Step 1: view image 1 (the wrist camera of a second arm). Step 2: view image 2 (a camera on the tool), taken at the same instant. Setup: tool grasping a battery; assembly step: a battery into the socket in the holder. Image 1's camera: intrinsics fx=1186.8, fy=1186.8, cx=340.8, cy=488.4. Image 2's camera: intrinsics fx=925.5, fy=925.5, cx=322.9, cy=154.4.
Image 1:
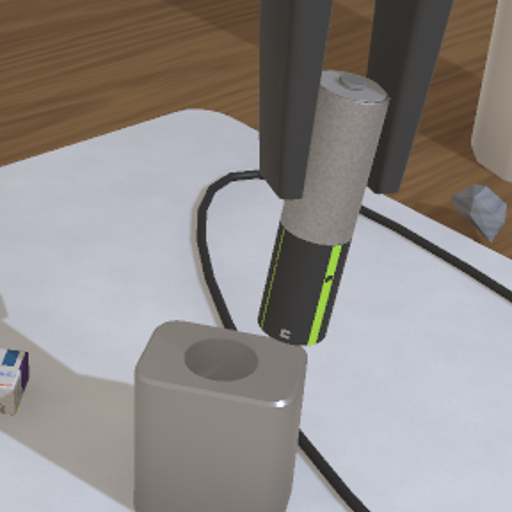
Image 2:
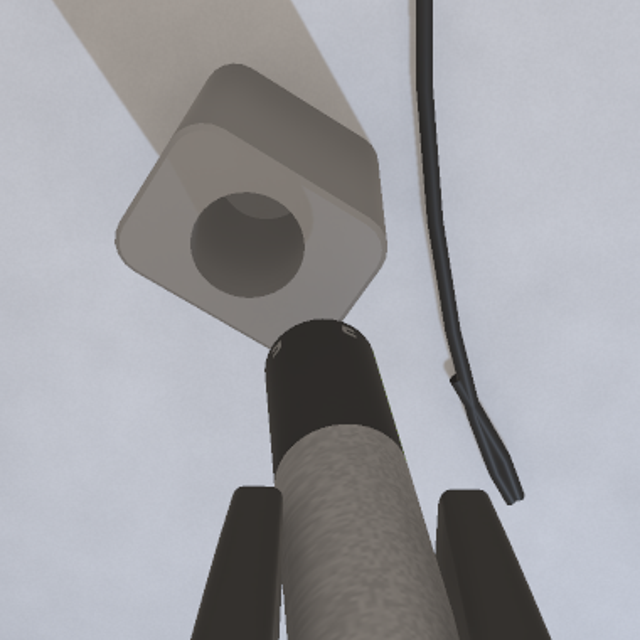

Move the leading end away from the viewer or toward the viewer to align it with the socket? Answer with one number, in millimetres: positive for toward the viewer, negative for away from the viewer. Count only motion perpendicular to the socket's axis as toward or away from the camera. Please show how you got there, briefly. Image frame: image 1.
Image 1: leading end at (291, 327), socket at (221, 359)
Image 2: leading end at (320, 367), socket at (247, 246)
Let g be the gap along the axis, d the offset away from image 1's camera, and s the offset to the right in image 1
s ≈ 17.9 mm
In image 1 it looks 9.6 mm out along the axis: 0.82 g + 0.57 d - 0.02 s = 9.6
In image 2 it looks 16.4 mm out along the axis: 0.41 g - 0.9 d + 0.14 s = 16.4
Solving: g = 17.4 mm, d = -7.5 mm
Final answer: -7.5

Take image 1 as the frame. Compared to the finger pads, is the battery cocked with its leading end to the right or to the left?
Left

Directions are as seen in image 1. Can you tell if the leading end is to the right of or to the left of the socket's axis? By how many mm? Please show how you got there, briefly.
Leading end at (291, 327), socket at (221, 359)
Gap along the axis ≈ 17.3 mm
Pushed straight in, it lands at (285, 381)
Its miss has a component of 66.0 px to the right
Scale that way ≈ 3.7 px/mm
Offset = 66.0 / 3.7 = 17.8 mm
Final answer: Right, 17.8 mm

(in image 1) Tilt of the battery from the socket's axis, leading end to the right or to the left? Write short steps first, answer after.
Leading end at (291, 327)
50 mm back along its center line: (336, 147)
If it were straight, that would be at (311, 146)
The difference has a component of 25.7 px to the right
At about 4.27 px/mm, that's 25.7 / 4.27 = 6.0 mm
Its tail end leans asin(6.0 / 50) = 7° that way, so its leading end points to the left
Final answer: Left

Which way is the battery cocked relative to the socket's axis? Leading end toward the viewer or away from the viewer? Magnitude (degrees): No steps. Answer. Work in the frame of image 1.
Toward, 2°

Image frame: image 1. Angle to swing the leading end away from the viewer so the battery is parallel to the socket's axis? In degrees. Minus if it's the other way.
2

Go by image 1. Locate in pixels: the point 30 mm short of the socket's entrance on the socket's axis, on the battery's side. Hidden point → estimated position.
(227, 263)

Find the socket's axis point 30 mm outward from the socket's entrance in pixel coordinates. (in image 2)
(226, 327)

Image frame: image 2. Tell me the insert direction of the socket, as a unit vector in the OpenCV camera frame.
[0.02, -0.31, 0.95]

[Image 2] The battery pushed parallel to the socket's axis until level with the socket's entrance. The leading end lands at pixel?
(322, 317)
